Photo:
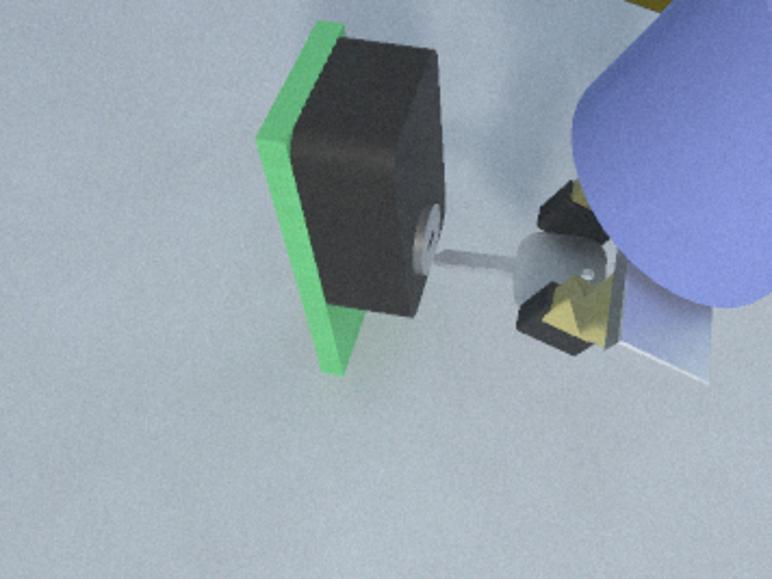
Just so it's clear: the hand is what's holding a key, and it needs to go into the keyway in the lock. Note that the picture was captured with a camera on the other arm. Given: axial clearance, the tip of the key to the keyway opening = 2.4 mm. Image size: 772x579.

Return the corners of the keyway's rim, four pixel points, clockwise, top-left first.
[433, 227], [434, 233], [428, 251], [428, 245]
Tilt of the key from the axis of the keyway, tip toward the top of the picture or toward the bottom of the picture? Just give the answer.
down
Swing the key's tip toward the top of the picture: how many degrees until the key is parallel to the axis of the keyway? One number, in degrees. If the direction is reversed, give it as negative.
+2
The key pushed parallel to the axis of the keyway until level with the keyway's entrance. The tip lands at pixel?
[426, 258]
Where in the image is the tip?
[434, 259]
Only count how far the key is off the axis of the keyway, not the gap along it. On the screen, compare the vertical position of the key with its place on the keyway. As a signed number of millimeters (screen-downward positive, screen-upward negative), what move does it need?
-6 mm
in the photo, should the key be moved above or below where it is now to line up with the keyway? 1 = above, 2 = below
1
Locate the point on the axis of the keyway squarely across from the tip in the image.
[439, 240]
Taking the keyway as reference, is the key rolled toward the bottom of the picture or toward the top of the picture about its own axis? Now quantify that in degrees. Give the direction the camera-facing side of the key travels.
Can't tell exactly from this view: probably between 15° up and 31° down. A closer look or another angle would help.
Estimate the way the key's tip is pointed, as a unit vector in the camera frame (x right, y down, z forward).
[-0.99, -0.11, 0.06]
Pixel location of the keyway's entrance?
[431, 239]
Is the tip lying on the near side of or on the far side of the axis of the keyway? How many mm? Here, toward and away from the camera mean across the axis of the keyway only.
Can't tell exactly from this view: probably between 11 mm to the near side and 4 mm to the far side. A closer look or another angle would help.
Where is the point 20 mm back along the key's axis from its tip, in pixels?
[502, 267]
